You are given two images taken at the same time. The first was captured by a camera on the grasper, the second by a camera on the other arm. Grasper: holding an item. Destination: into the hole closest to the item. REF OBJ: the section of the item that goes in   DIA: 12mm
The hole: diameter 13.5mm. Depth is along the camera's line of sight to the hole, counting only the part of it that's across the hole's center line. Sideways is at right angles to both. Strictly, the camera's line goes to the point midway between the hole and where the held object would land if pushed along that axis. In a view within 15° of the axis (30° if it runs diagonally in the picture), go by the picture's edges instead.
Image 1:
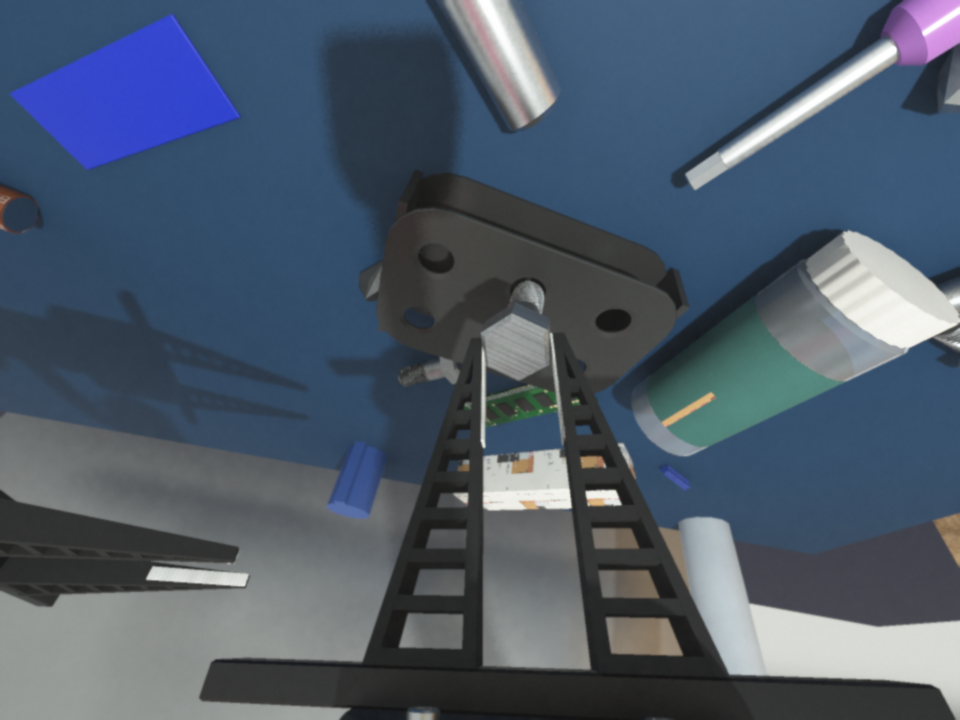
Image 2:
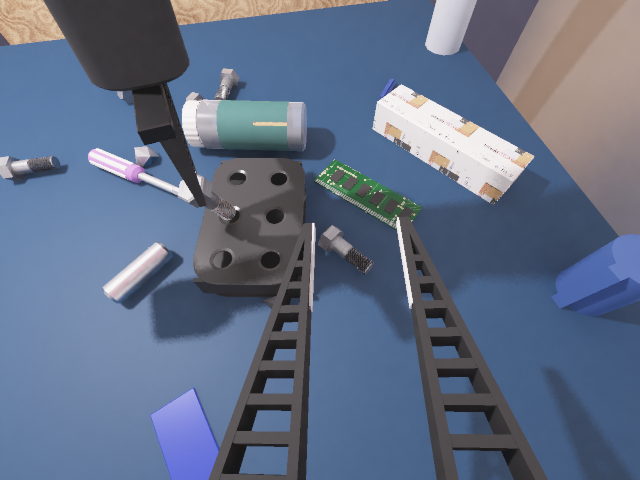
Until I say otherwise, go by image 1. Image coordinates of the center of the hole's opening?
(527,292)

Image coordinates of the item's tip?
(528,296)

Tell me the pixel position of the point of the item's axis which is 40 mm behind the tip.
(516,345)

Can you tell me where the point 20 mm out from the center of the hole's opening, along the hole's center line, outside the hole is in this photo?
(524,331)

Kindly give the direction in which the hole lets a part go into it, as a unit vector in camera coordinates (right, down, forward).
[0.15, -0.77, 0.62]

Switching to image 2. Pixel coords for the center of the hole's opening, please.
(230,215)

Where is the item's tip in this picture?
(229,213)

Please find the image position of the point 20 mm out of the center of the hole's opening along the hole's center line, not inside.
(223,199)

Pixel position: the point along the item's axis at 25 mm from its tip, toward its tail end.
(208,199)

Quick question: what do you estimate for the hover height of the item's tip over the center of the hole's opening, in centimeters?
0.21 cm

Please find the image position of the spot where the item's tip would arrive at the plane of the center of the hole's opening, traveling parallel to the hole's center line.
(230,215)

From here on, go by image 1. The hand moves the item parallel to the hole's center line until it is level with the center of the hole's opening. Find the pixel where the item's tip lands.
(528,292)

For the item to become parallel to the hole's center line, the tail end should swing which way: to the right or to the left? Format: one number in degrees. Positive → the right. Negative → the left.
3

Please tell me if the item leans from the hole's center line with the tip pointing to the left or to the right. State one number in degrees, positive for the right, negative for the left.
3

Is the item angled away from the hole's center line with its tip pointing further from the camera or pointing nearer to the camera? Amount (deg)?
further, 21°

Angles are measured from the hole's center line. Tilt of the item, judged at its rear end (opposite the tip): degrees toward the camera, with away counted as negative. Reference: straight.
21°
